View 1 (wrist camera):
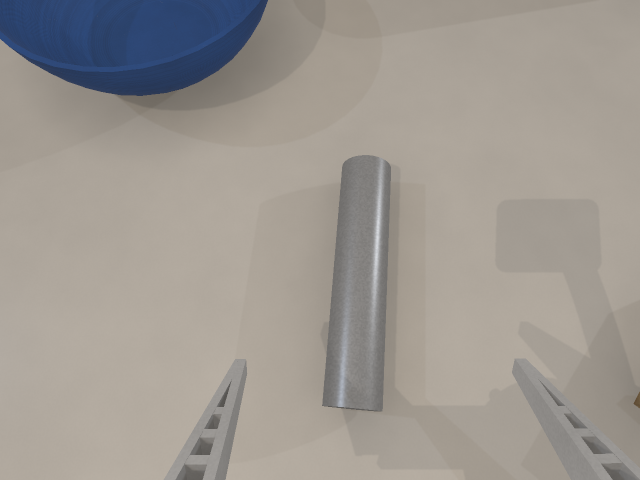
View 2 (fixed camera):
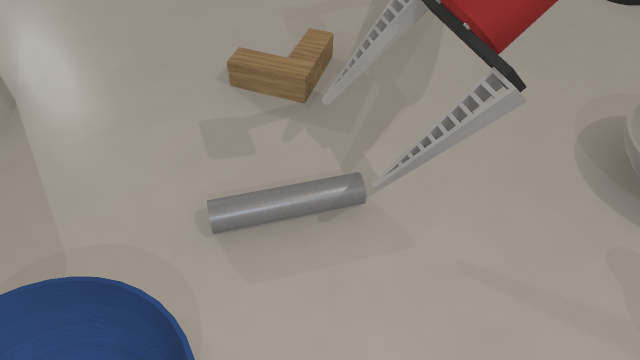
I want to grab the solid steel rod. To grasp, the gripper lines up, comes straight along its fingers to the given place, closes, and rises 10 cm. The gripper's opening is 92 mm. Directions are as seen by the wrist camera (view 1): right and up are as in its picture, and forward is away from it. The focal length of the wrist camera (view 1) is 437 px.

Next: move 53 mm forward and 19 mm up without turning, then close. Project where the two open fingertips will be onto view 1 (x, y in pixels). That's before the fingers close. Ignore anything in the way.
(265, 292) and (462, 291)

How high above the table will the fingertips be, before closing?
22 mm

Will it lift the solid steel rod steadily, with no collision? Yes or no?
No
